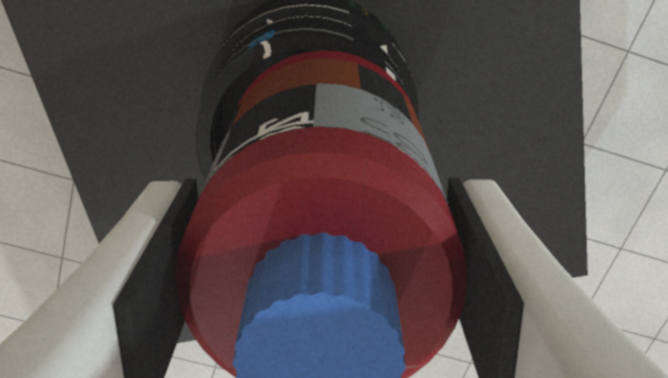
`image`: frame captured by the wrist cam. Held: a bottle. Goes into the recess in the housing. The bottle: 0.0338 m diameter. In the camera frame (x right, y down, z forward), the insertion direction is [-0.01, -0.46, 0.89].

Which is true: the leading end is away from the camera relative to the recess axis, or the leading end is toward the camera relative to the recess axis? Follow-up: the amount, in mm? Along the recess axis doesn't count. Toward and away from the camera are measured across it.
Toward, 1.8 mm
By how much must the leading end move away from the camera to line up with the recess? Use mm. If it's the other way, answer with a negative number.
1.8
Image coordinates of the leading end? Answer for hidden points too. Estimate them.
x=325, y=142
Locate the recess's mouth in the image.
x=307, y=147
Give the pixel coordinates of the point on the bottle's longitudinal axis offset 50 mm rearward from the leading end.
x=321, y=288
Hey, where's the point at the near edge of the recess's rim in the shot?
x=311, y=50
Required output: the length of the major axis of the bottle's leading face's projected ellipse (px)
164 px
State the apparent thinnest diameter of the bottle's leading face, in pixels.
155 px
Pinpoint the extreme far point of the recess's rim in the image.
x=303, y=233
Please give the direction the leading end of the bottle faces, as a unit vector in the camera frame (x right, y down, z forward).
[0.00, -0.46, 0.89]
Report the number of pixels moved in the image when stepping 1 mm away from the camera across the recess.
5.1
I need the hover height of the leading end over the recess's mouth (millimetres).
1.4 mm
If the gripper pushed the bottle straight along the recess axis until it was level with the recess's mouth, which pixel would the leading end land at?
x=325, y=139
